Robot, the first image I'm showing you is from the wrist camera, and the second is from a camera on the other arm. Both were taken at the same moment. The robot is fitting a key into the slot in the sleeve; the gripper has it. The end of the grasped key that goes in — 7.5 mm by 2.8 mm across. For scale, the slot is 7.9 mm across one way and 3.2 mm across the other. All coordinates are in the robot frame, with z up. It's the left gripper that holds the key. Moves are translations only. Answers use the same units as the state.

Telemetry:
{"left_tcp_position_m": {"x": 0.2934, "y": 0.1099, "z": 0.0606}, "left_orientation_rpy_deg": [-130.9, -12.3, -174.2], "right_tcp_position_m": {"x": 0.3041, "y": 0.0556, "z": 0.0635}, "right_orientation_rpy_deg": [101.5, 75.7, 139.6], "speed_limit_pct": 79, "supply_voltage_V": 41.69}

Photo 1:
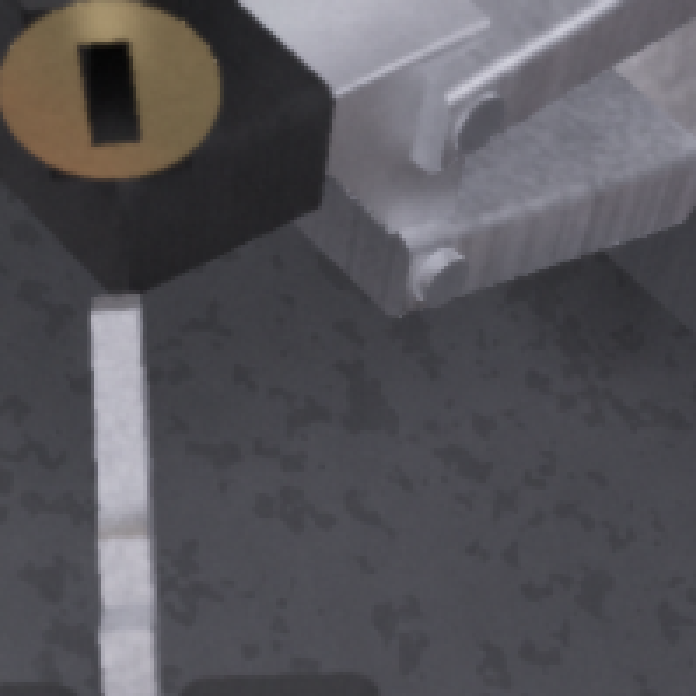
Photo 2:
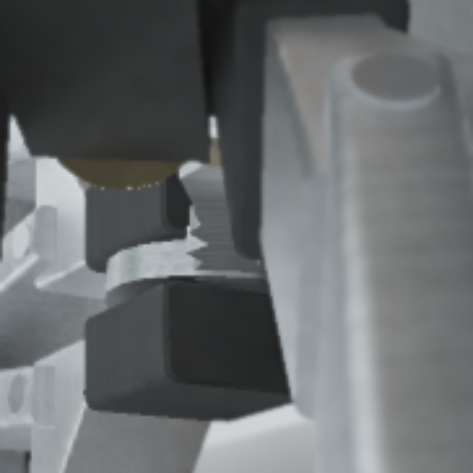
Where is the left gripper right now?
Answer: {"x": 0.2934, "y": 0.1099, "z": 0.0606}
